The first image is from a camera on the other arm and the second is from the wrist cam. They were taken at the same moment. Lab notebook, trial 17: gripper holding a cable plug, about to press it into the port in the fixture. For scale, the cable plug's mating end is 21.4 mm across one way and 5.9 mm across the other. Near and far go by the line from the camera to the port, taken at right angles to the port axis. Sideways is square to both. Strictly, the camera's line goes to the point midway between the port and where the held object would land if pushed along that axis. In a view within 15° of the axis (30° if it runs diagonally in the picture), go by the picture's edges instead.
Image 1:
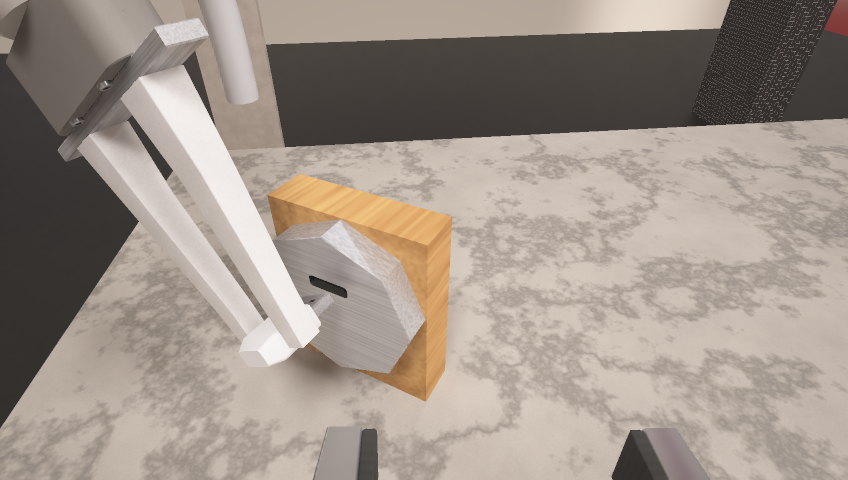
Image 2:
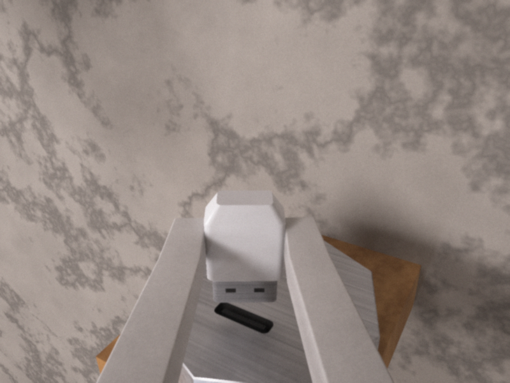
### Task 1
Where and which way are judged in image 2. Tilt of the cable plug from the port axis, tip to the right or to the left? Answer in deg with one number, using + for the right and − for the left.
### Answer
-1
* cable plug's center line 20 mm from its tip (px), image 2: (244, 250)
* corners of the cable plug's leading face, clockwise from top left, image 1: (300, 296), (328, 292), (335, 302), (307, 306)
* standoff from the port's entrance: 8.1 mm

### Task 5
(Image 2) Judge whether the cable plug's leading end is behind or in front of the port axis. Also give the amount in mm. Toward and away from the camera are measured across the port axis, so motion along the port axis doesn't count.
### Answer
behind, 1.3 mm

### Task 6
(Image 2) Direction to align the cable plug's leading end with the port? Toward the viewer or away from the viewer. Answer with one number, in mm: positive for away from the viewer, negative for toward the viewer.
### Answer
-1.3
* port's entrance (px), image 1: (328, 286)
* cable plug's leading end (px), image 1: (317, 299)
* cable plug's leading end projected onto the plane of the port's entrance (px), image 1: (328, 289)
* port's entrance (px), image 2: (243, 317)
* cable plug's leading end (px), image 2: (245, 296)
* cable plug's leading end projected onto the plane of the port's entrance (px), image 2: (245, 314)

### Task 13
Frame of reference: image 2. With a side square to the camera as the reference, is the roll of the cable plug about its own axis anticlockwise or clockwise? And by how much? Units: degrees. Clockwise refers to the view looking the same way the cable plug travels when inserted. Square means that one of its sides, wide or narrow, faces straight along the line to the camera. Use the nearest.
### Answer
0°
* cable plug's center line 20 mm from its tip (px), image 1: (287, 327)

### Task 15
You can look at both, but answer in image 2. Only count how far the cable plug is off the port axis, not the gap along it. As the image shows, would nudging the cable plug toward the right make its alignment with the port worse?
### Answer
Yes

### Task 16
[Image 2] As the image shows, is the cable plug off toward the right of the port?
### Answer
Yes

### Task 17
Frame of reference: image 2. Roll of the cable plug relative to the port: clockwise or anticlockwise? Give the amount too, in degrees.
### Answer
anticlockwise, 31°

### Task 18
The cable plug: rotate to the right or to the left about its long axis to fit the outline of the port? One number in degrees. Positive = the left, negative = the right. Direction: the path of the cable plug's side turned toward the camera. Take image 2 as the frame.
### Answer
31
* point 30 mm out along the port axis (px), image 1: (285, 328)
